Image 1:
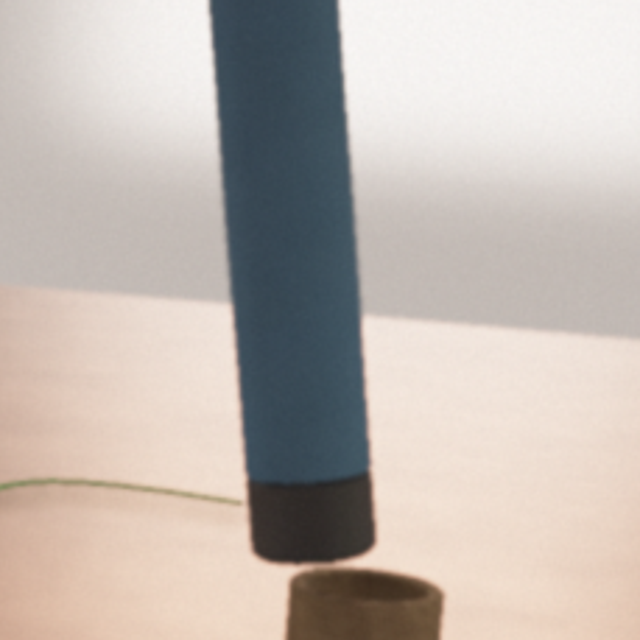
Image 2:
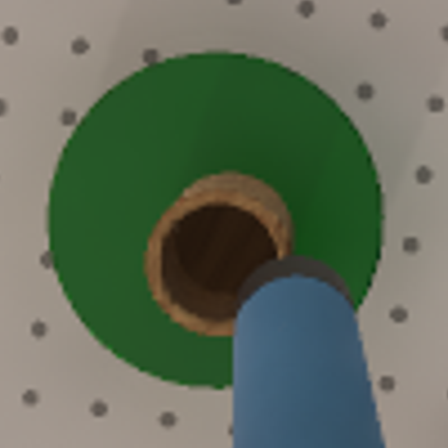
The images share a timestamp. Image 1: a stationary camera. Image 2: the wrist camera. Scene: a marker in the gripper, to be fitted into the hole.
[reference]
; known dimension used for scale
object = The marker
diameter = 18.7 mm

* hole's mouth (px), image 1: (366, 584)
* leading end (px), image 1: (314, 552)
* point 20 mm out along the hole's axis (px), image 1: (378, 455)
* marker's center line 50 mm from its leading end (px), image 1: (289, 210)
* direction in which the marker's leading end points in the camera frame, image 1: [0.08, 0.99, 0.15]
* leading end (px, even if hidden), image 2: (294, 311)
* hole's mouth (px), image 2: (219, 263)
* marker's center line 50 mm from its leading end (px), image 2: (306, 432)
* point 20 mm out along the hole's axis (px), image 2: (211, 281)
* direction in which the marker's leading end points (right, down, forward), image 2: [-0.15, -0.34, 0.93]
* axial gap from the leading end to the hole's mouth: 7 mm
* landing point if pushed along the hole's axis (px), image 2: (294, 304)
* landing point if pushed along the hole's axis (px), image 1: (310, 597)
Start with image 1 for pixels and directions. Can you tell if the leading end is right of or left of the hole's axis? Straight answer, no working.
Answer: left
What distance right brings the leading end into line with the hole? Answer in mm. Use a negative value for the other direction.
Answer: 8
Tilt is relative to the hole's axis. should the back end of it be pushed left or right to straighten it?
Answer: right
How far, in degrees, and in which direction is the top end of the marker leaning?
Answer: 8.6° to the left
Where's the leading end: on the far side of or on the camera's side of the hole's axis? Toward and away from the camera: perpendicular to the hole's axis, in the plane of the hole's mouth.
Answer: camera's side
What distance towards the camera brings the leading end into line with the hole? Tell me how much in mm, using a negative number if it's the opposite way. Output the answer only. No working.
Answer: -11
